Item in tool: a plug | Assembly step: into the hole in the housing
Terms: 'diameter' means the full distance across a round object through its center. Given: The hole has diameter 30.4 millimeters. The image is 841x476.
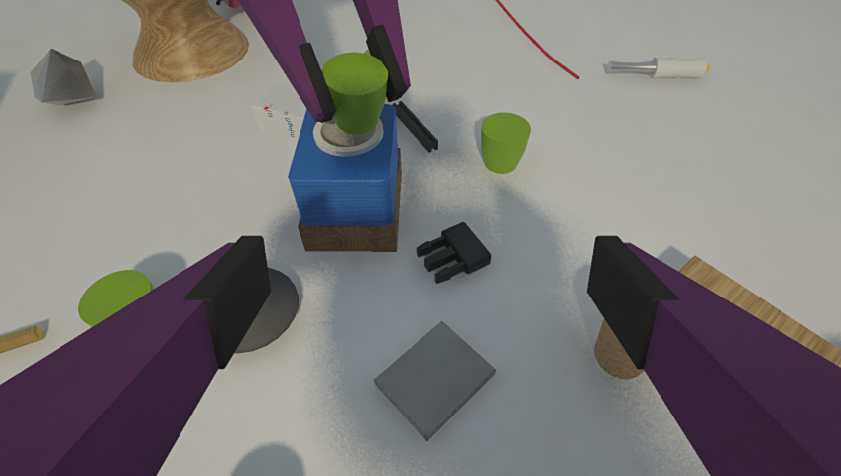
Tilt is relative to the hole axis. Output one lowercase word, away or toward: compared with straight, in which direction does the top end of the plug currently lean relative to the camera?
toward
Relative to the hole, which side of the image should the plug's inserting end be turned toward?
Right
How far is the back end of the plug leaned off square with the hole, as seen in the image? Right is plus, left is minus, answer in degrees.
4.4°
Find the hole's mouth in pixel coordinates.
[348, 129]
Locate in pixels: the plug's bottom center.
[356, 119]
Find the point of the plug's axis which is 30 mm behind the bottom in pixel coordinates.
[355, 73]
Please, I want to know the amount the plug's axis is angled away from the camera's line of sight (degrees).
46.3 degrees
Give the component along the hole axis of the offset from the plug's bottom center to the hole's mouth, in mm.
6.3 mm
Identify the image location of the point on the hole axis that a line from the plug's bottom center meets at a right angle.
[346, 119]
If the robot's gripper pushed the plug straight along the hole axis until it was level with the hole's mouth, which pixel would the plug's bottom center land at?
[357, 128]
